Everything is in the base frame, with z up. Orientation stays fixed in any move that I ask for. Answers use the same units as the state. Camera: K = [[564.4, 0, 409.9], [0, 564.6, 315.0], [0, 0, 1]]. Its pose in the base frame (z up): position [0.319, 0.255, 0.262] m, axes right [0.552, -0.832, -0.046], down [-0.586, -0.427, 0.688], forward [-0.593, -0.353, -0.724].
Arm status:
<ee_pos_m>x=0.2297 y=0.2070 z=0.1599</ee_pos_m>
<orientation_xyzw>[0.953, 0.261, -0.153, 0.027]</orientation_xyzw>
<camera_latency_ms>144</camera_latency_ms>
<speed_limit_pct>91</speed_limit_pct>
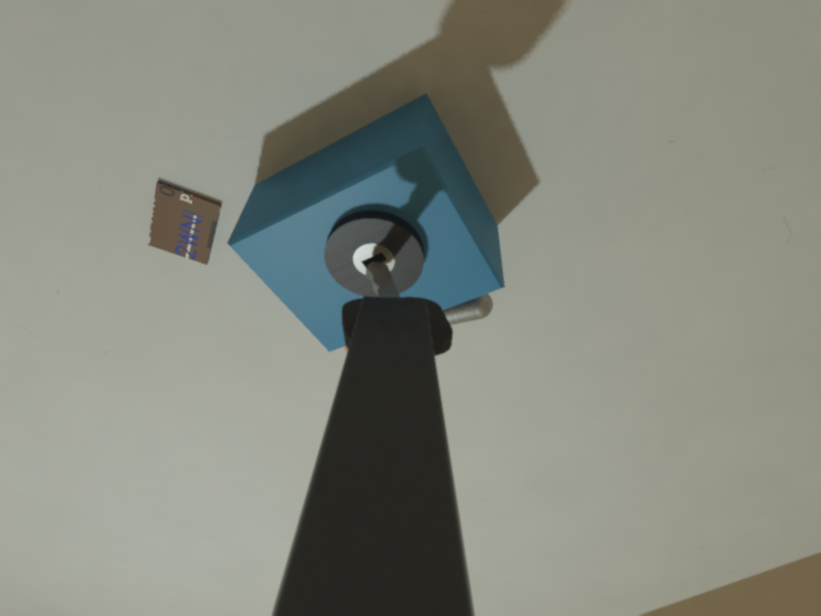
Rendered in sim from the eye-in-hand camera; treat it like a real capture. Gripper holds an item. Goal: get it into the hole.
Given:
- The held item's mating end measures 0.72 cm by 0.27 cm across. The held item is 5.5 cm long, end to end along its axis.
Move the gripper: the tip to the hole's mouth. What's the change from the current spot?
x=0.0011 y=0.0011 z=-0.0008
